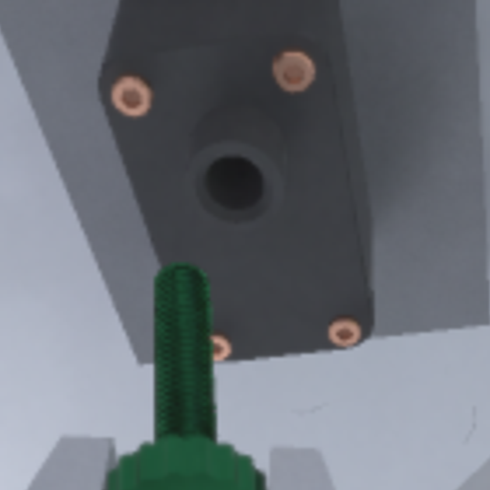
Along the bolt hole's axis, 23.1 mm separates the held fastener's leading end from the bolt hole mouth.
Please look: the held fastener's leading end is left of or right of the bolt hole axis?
Left
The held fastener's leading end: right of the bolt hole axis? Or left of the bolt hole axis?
Left
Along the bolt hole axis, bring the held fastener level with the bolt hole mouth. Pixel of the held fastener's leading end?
(196, 187)
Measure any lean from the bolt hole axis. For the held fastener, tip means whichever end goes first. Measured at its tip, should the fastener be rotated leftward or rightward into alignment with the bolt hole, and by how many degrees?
Rightward, 7°
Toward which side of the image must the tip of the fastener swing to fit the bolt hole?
Right
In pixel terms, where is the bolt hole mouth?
(234, 188)
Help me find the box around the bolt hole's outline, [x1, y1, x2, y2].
[204, 160, 264, 215]
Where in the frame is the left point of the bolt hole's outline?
(204, 182)
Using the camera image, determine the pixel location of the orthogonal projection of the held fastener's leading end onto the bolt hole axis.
(222, 286)
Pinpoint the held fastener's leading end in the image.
(181, 284)
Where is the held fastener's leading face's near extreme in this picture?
(184, 261)
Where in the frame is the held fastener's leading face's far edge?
(179, 306)
